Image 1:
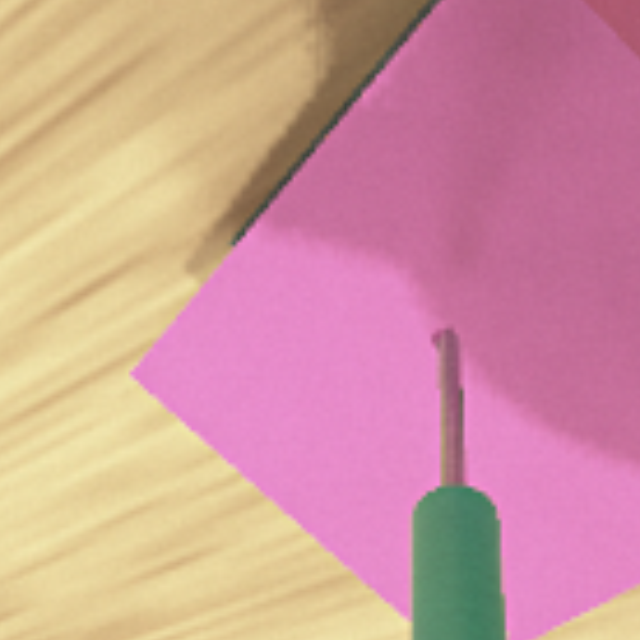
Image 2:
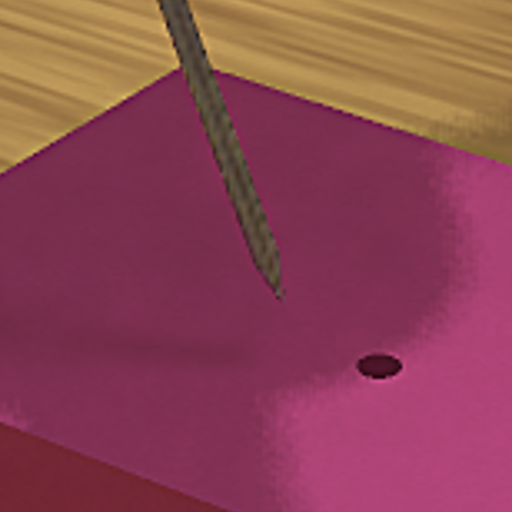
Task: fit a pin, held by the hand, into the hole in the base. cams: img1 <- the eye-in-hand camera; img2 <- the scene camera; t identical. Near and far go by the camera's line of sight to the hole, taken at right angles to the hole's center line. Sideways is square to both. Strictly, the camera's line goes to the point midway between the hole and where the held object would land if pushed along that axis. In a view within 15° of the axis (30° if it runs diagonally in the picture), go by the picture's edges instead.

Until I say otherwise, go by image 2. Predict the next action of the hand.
Tilt the pin's tail end 17° to the right and 31° toward the viewer, pivoting on its leading end. Move the pin 7.8 mm to the right and 3.2 mm toward the viewer. Then guide it straight in.
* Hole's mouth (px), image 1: [447, 344]
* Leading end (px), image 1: [449, 327]
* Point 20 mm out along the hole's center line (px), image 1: [355, 468]
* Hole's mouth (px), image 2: [379, 366]
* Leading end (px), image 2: [282, 301]
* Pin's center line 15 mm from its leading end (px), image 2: [218, 126]
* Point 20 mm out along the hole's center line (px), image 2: [371, 151]
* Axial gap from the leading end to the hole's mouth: 4.6 mm
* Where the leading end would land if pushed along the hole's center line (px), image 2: [285, 347]
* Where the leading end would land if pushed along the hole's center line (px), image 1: [469, 299]
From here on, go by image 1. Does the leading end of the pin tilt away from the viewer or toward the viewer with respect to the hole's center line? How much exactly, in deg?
31° away
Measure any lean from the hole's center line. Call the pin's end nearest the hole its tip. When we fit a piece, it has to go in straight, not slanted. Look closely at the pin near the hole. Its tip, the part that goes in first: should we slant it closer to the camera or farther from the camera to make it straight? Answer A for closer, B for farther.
A
